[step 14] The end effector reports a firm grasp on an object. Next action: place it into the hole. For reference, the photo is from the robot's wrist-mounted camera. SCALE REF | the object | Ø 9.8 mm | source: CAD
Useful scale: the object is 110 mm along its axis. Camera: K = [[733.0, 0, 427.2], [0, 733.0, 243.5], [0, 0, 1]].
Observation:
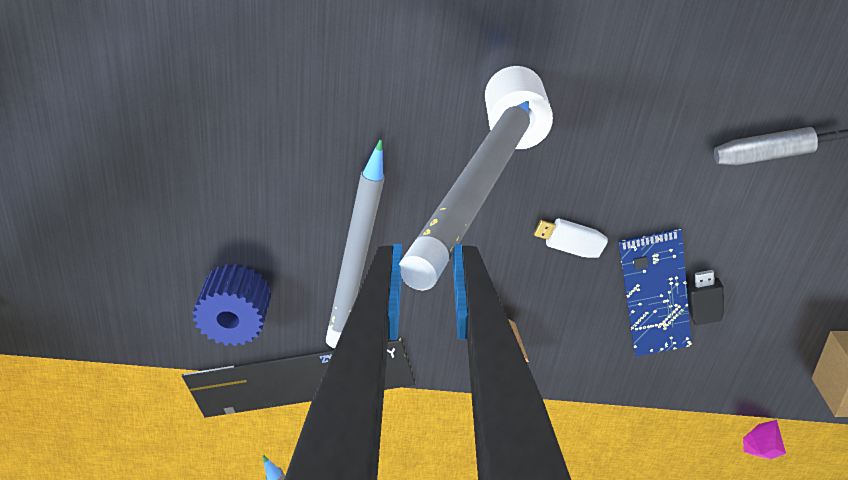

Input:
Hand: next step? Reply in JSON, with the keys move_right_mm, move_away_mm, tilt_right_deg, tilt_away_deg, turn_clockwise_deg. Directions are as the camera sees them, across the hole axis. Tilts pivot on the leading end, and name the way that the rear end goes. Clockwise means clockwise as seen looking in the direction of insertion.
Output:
{"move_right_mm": -3.9, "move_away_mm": 7.3, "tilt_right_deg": 19, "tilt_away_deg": 7, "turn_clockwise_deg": 0}
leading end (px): (527, 101)
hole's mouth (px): (521, 121)
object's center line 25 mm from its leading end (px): (509, 130)
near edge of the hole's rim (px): (517, 107)
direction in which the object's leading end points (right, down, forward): [0.35, -0.53, 0.78]
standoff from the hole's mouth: 1 mm
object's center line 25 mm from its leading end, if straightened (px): (536, 132)
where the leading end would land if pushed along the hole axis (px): (527, 99)
